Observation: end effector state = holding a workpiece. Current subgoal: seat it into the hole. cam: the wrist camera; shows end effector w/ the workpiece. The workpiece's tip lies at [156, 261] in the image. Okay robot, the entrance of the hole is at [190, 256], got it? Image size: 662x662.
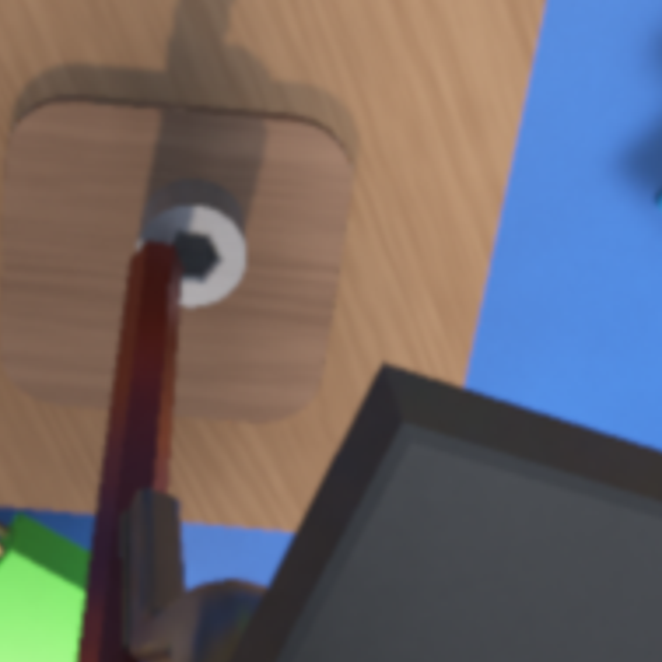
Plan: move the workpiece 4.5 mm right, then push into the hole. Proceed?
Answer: Not yet. Tilt the workpiece's tail end 2.5 degrees to the near side, pivoting on its tip. Roll it 5.0 degrees counterclockwise, as seen from its tail end. Then make that move, and slide it straight in.
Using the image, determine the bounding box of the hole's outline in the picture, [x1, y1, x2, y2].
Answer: [164, 233, 217, 279]
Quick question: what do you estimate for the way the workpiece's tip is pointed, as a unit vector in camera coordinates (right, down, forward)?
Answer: [0.05, -0.52, 0.85]
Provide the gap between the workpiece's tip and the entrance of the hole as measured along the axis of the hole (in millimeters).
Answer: 2.0 mm
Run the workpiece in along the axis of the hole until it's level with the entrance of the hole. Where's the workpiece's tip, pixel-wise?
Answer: [157, 254]
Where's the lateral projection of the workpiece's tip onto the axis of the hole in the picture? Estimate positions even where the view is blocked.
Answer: [190, 263]
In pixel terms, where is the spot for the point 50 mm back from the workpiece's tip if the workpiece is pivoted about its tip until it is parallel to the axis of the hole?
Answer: [134, 472]
